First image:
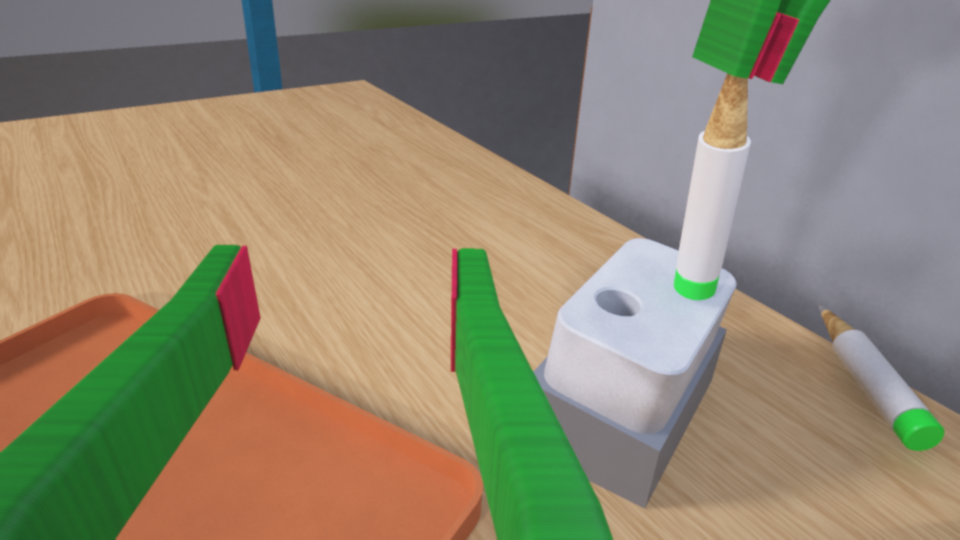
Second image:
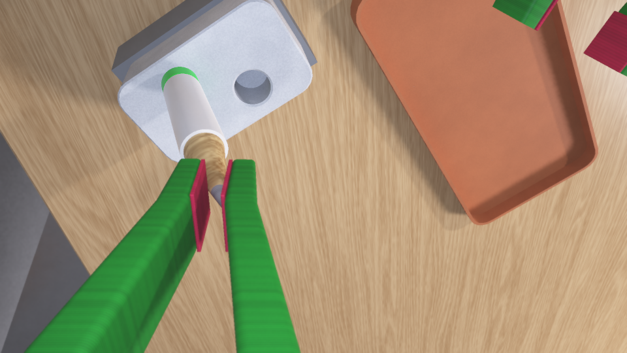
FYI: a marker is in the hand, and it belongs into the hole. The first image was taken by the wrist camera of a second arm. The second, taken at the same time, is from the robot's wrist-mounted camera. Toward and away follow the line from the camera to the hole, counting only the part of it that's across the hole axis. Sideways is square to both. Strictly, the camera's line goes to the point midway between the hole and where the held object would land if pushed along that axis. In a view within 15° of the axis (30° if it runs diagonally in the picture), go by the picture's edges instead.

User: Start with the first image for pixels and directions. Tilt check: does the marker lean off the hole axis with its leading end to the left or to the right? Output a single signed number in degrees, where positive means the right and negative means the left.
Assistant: +7
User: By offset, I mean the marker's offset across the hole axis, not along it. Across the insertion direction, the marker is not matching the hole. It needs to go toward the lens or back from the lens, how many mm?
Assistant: Toward the lens, 21.1 mm.
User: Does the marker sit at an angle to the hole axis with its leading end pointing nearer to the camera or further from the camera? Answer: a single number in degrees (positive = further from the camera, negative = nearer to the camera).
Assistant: +9
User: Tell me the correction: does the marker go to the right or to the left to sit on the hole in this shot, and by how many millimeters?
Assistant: To the left, 25.8 millimeters
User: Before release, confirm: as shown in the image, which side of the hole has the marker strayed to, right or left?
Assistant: Right
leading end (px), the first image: (694, 288)
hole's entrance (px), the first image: (618, 301)
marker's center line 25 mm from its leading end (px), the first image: (704, 238)
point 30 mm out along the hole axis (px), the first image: (638, 235)
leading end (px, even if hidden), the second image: (179, 83)
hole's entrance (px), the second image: (252, 88)
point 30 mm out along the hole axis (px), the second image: (256, 115)
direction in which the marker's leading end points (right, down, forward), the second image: [-0.35, -0.51, 0.79]
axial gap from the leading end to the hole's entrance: 0.32 cm
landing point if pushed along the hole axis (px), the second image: (180, 81)
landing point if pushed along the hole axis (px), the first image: (691, 294)
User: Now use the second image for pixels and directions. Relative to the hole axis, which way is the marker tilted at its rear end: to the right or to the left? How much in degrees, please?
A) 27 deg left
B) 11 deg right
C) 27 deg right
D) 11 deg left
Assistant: B
